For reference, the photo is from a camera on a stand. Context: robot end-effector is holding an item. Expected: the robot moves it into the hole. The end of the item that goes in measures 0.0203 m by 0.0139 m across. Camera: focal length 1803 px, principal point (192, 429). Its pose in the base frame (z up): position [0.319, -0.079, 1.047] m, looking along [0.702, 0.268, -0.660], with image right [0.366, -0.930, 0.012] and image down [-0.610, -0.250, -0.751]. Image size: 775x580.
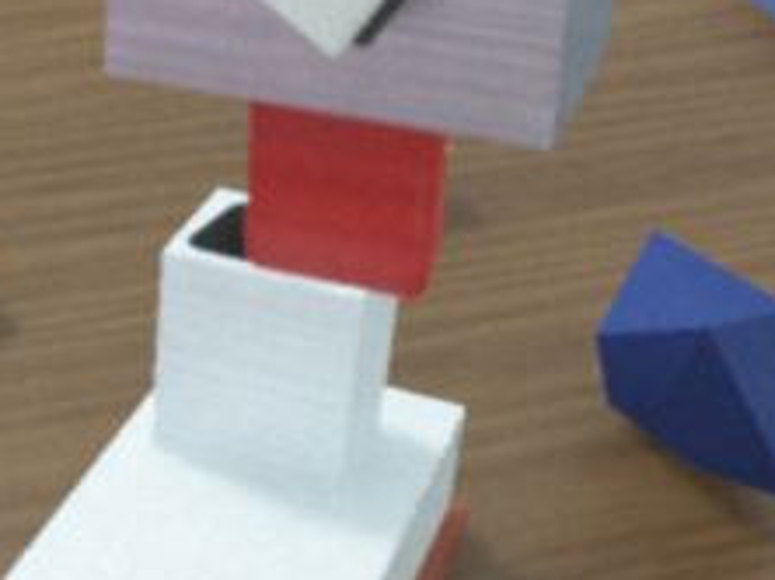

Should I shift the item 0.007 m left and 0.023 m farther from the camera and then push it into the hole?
No. Swing the item's rear end 3 deg right, pivoting on its tip. Then make that move, and push it straight in.
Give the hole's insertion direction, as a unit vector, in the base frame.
[-0.14, 0.00, -0.99]
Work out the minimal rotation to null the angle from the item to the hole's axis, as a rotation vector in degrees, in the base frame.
[3, 3, 0]
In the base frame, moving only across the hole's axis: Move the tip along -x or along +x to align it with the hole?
+x
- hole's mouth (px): (287, 239)
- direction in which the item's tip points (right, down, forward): [0.00, 0.82, 0.58]
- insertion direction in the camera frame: [-0.06, 0.83, 0.55]
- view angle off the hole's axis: 63 deg
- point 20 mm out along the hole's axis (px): (303, 88)
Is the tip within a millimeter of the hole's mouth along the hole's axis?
no
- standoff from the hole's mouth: 0.011 m
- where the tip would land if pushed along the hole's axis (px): (339, 341)
